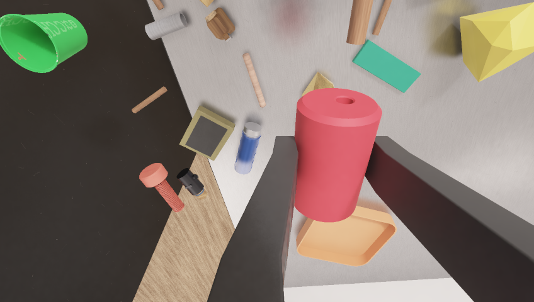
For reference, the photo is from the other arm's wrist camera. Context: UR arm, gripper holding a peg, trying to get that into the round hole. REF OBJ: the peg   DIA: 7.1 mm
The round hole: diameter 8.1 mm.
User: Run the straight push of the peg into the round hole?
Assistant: Yes. It's lined up and straight, so push it straight in.
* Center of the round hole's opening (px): (344, 99)
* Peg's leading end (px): (355, 42)
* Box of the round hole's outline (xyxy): [335, 96, 353, 103]
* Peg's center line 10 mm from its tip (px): (360, 14)
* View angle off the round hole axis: 67°
